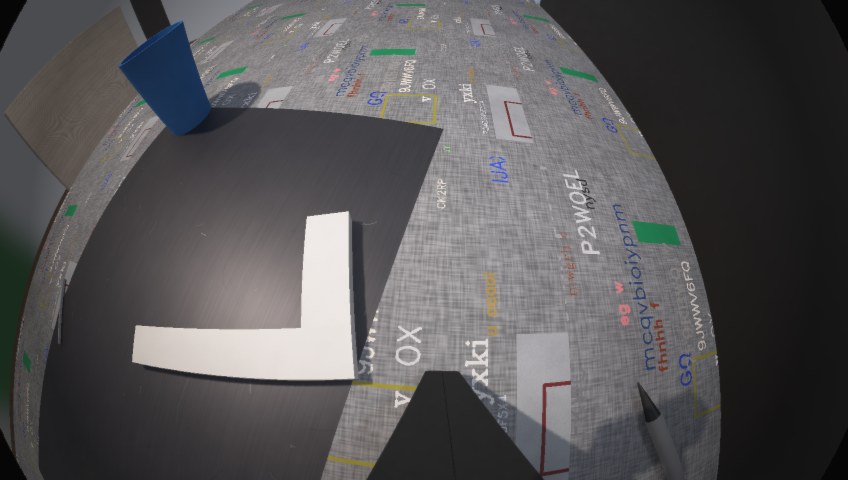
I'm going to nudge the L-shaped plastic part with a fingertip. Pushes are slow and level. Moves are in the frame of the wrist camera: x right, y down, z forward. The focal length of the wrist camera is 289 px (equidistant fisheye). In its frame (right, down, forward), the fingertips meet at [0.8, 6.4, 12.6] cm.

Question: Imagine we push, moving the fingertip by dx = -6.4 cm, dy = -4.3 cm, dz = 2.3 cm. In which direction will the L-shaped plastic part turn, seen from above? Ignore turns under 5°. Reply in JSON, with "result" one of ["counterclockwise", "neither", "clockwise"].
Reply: {"result": "counterclockwise"}

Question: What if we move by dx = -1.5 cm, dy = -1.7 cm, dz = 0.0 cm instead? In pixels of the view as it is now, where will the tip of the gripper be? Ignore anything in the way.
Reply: [408, 343]

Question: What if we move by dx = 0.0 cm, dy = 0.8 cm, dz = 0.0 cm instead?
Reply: [442, 389]
